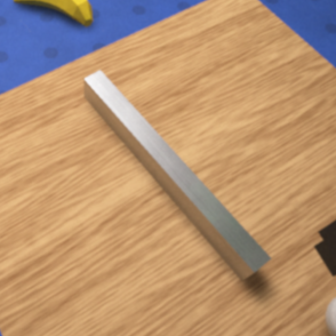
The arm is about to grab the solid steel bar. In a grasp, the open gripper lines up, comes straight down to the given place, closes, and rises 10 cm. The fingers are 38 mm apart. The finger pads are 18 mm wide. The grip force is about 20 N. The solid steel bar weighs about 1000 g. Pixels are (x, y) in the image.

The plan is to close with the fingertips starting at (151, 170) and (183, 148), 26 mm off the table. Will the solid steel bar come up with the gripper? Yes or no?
Yes
